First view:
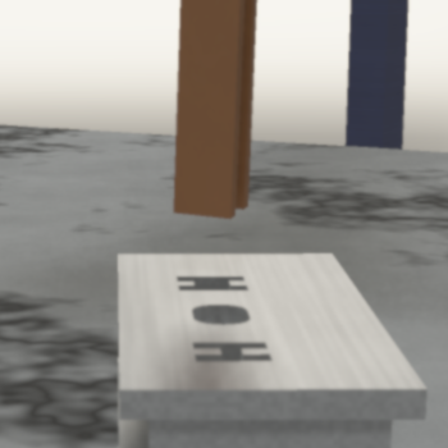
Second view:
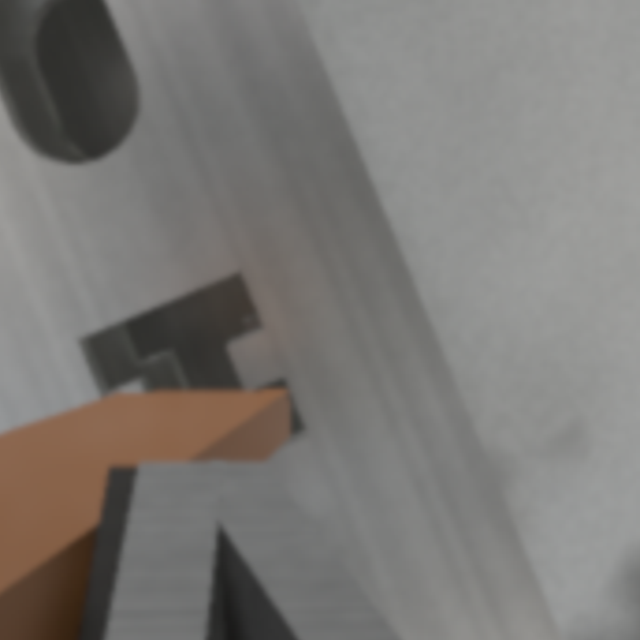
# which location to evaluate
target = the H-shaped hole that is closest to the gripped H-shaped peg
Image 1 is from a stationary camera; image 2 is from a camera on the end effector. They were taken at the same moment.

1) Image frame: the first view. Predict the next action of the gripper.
Swing the gripped H-shaped peg's back end 4 degrees to the far side, pivoting on its leading end. Turn it 21 degrees counterclockwise, as seen from its back end. Shift the gripped H-shaped peg 4 mm to the near side. Then slide it straight in.
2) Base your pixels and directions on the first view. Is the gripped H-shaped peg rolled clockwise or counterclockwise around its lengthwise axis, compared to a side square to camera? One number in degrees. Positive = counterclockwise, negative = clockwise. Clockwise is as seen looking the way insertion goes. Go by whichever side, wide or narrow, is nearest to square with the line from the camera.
-18
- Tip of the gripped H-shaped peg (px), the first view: (211, 209)
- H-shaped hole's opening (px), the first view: (211, 283)
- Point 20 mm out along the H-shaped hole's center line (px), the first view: (213, 151)
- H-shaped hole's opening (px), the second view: (192, 387)
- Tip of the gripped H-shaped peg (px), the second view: (205, 477)
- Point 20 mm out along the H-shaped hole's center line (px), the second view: (160, 434)
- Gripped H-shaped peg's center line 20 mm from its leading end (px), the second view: (150, 523)
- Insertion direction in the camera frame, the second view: [0.02, 0.02, 1.00]
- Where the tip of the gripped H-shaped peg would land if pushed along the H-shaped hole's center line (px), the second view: (218, 449)
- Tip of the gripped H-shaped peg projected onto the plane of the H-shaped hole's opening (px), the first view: (210, 278)
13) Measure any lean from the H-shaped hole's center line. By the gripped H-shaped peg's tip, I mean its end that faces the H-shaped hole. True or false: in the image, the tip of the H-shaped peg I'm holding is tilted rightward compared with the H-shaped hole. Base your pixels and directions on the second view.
True
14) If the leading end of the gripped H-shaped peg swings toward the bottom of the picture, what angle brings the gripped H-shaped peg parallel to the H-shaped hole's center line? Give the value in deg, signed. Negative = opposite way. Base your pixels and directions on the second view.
-3
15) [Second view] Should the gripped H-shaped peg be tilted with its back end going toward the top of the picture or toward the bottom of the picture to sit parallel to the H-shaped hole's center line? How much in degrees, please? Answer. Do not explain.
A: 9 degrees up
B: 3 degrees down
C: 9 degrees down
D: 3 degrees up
B
